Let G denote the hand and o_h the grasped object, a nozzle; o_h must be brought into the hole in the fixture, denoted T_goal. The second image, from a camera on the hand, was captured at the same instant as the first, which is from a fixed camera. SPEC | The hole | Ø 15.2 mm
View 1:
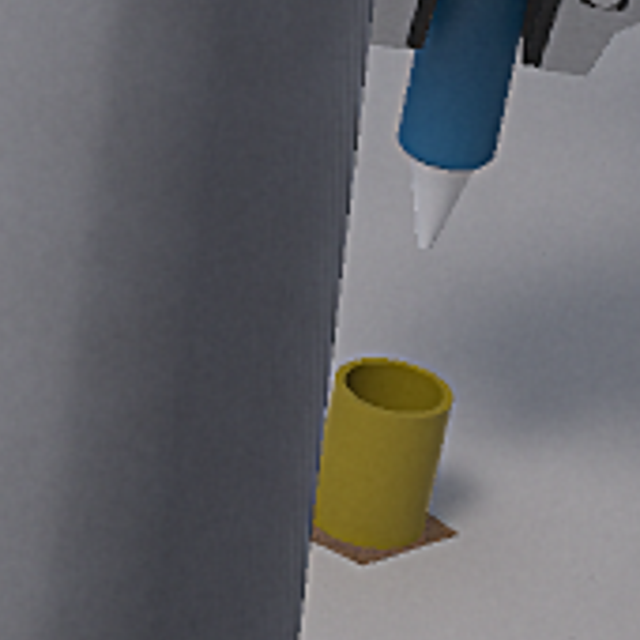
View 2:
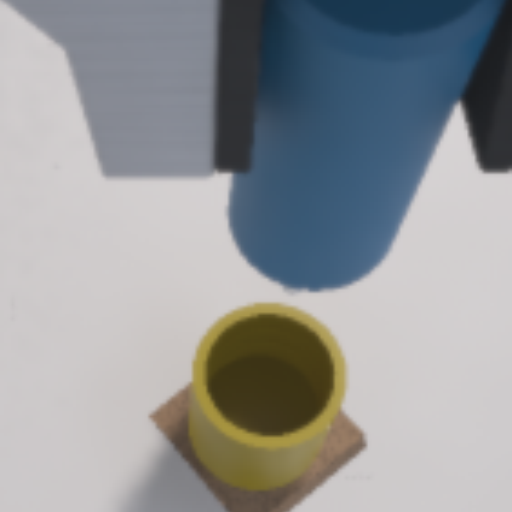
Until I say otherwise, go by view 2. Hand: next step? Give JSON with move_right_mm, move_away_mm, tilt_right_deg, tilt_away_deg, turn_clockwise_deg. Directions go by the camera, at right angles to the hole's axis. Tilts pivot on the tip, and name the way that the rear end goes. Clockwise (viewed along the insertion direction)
{"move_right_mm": 0.1, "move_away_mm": -1.4, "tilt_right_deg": 0, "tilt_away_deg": 0, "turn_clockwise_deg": 0}
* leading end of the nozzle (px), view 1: [425, 246]
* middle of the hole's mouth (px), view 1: [394, 387]
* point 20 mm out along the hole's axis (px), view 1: [420, 268]
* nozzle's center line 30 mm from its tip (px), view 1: [463, 61]
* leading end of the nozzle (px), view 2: [292, 285]
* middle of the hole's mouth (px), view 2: [269, 374]
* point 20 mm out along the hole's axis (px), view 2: [285, 313]
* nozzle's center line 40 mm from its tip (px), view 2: [355, 61]
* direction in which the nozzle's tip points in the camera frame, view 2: [0.04, 0.31, 0.95]
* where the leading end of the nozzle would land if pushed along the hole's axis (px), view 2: [271, 363]
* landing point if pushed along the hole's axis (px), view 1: [393, 391]
